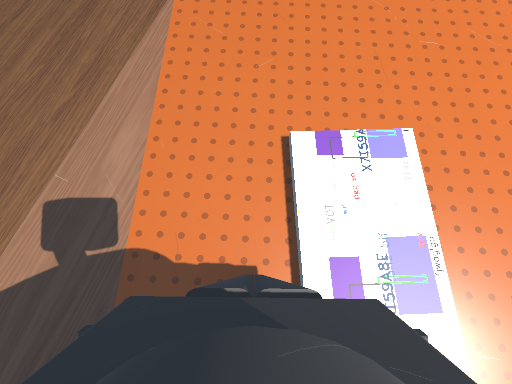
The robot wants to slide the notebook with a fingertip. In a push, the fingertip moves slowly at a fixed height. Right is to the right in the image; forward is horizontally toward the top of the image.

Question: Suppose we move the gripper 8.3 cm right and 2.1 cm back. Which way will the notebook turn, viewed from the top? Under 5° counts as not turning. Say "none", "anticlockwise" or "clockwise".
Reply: anticlockwise

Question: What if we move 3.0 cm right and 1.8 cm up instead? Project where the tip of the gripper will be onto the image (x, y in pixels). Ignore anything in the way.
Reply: (312, 288)
